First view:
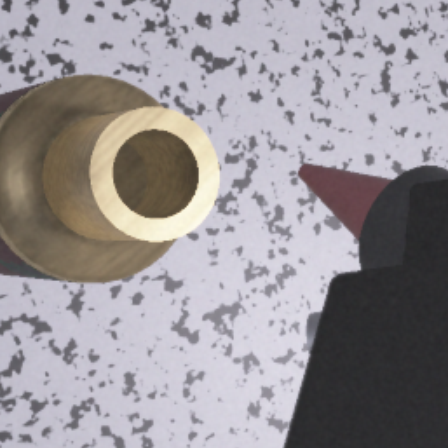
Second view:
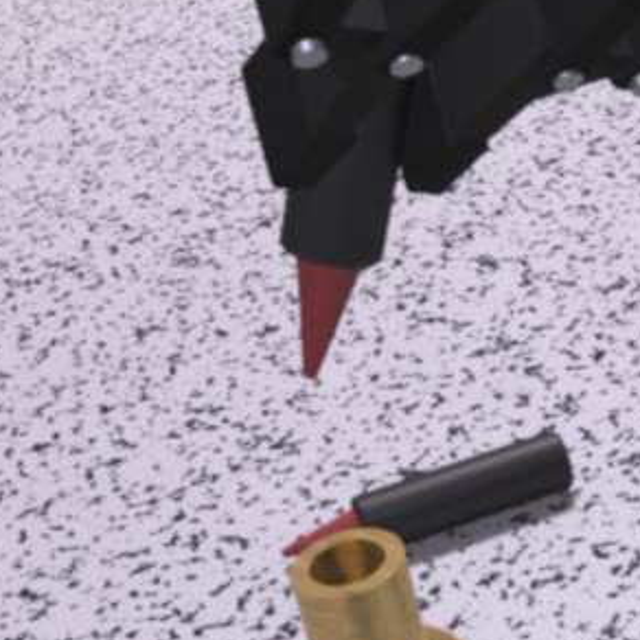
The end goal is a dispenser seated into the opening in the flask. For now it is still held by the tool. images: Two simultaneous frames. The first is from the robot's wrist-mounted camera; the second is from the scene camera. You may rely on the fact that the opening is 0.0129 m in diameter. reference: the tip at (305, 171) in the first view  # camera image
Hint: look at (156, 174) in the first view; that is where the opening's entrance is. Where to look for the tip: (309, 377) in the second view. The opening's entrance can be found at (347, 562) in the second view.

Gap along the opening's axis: 31.5 mm
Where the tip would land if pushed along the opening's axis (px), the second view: (351, 536)
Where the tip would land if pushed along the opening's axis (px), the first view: (206, 178)
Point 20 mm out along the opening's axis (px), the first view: (213, 169)
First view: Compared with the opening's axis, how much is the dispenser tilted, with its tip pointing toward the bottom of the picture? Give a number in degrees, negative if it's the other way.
-21.6
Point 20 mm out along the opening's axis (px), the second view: (320, 462)
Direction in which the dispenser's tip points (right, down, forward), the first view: [-0.69, -0.37, 0.62]
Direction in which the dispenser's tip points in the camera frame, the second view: [-0.21, 0.95, 0.25]
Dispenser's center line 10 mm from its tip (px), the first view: (353, 197)
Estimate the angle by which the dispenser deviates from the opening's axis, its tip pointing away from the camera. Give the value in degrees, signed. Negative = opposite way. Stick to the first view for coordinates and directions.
-9.6
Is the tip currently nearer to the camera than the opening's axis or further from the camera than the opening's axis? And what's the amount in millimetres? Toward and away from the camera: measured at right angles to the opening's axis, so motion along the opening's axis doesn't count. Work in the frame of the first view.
7.5 mm further
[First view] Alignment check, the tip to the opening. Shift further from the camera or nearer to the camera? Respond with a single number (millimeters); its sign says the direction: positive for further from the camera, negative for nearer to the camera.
-7.5
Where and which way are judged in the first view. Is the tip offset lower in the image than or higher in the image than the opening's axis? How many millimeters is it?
1.1 mm lower
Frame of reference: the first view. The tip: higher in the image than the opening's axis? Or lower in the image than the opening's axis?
Lower
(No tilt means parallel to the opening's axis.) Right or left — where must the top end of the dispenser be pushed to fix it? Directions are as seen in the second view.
It must be pushed to the left.
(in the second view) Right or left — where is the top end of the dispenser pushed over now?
It is pushed over to the right.
